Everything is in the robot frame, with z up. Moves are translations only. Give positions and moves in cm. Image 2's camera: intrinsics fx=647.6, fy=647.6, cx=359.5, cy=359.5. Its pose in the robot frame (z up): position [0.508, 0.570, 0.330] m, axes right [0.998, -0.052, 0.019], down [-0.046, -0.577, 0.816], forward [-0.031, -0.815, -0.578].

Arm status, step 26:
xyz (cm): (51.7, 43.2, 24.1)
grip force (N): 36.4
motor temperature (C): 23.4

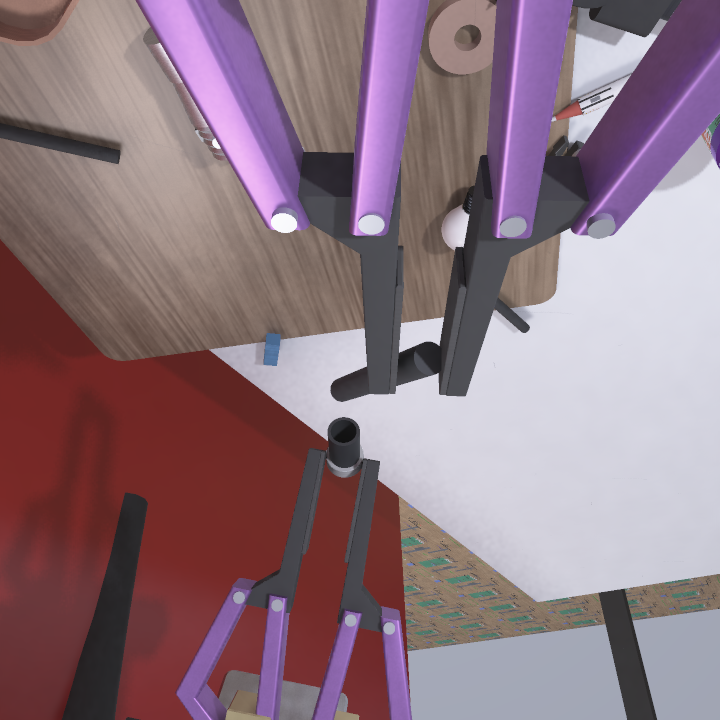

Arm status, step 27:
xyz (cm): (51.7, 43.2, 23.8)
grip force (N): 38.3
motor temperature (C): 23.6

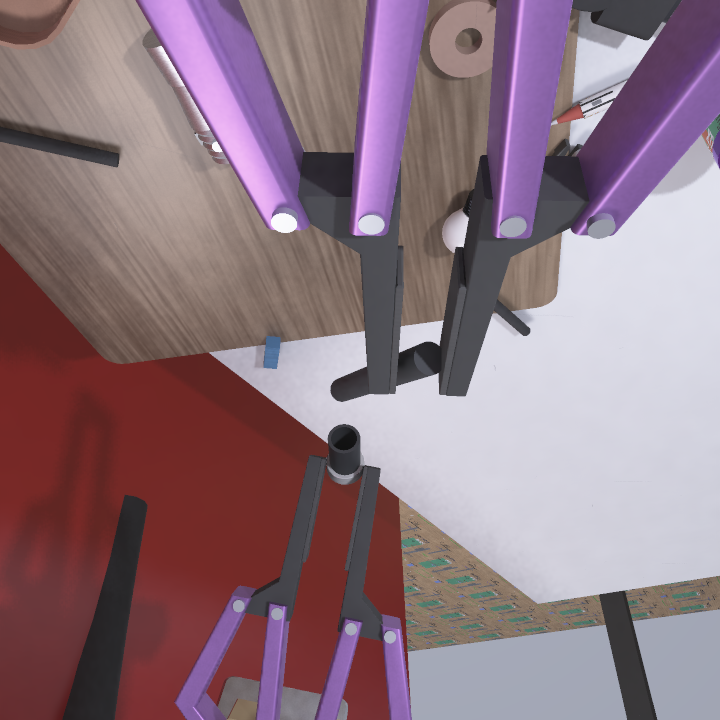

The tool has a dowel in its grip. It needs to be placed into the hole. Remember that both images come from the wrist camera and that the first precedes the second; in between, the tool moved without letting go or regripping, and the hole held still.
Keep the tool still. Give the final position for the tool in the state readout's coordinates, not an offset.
(51.7, 43.2, 23.8)
